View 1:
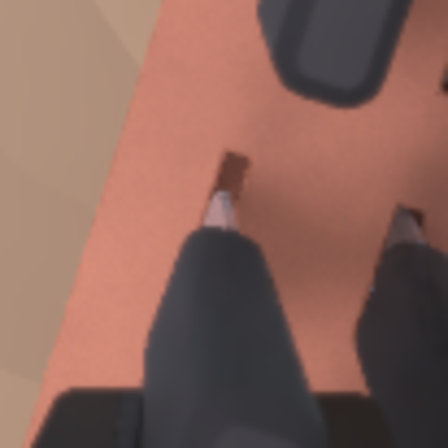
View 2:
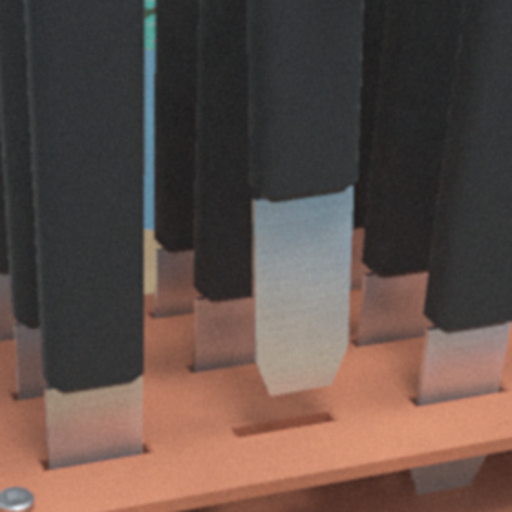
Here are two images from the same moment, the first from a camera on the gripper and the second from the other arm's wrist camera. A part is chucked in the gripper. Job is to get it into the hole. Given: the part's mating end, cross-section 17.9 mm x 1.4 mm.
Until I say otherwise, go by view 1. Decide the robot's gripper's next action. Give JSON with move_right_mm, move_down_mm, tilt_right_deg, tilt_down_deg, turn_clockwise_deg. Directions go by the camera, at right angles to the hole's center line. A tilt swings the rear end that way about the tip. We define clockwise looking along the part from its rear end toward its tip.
{"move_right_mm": 2.6, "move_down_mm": -1.3, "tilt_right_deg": -2, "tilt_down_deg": 2, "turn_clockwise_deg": -3}
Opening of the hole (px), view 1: [217, 221]
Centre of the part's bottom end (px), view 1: [198, 243]
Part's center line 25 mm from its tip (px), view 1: [202, 277]
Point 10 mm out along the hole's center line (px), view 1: [217, 236]
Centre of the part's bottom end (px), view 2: [300, 389]
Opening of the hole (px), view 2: [283, 422]
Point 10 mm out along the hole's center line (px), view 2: [286, 377]
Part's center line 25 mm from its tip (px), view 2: [302, 268]
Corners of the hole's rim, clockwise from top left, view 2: [230, 425], [327, 409], [336, 419], [238, 436]
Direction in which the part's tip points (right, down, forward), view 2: [0.07, 0.87, 0.49]
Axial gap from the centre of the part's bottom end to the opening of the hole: 8.2 mm
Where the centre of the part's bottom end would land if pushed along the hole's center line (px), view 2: [297, 426]
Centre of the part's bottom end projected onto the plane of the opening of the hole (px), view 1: [199, 230]
